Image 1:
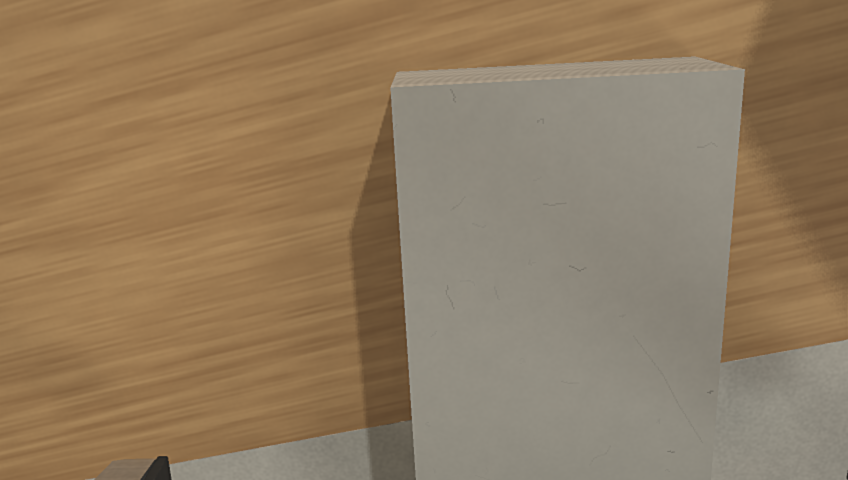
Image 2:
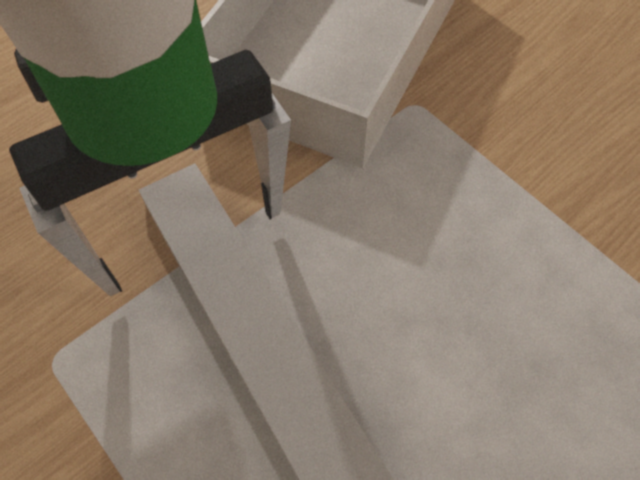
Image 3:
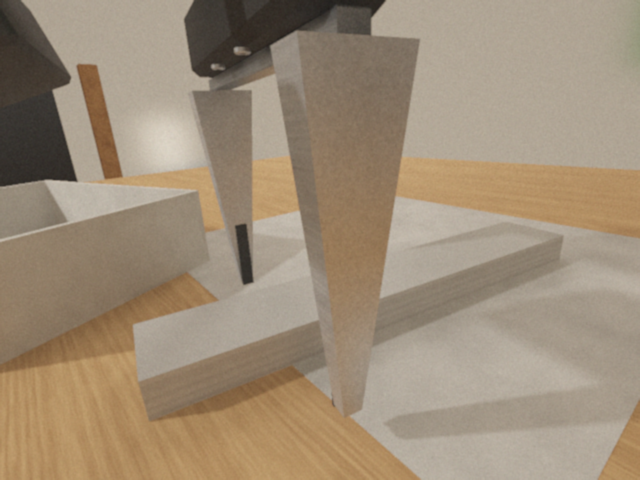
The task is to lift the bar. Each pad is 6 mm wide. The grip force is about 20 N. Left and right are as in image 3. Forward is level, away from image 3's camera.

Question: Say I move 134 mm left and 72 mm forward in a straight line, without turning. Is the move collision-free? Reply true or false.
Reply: false
